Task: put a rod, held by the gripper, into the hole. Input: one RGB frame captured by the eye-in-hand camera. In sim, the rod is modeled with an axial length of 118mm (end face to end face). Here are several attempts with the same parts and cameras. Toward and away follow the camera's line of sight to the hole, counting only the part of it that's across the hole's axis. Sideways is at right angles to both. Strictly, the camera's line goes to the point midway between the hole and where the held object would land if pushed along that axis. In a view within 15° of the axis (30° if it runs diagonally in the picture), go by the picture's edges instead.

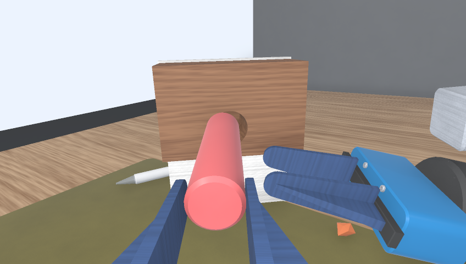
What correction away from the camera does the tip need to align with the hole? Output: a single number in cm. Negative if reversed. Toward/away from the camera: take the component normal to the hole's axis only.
0.34
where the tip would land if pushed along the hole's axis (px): [222, 127]

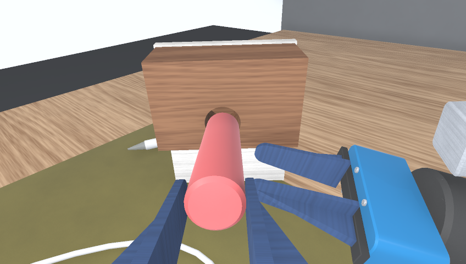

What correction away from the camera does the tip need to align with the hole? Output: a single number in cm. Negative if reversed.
-0.22
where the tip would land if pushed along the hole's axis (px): [222, 125]

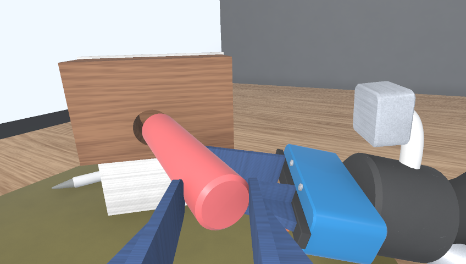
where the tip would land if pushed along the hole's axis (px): [159, 128]

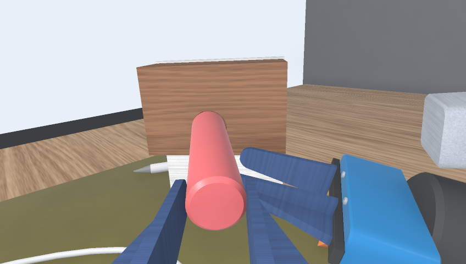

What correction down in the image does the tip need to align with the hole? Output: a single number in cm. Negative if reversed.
0.41
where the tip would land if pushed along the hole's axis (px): [210, 123]

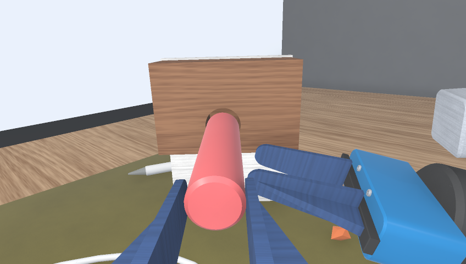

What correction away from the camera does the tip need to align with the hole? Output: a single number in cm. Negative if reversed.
0.00
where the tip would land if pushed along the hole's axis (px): [223, 125]

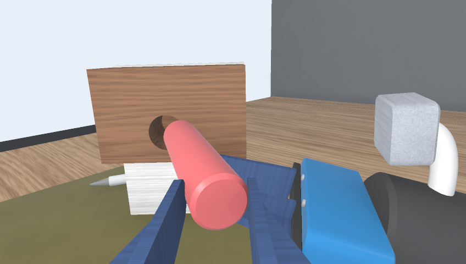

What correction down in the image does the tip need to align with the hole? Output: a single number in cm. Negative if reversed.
-0.14
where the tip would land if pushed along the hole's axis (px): [181, 134]

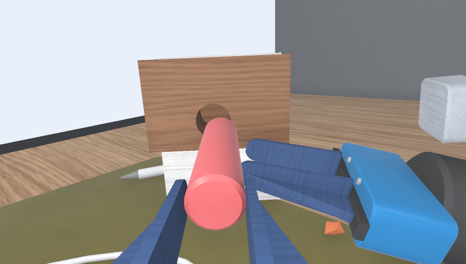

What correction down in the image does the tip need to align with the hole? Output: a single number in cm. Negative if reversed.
-0.79
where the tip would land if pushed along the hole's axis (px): [220, 129]

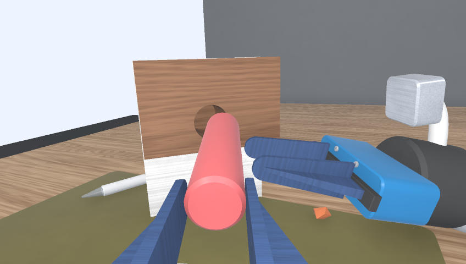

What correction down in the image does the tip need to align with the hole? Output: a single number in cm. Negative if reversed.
-0.29
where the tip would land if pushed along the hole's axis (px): [219, 125]
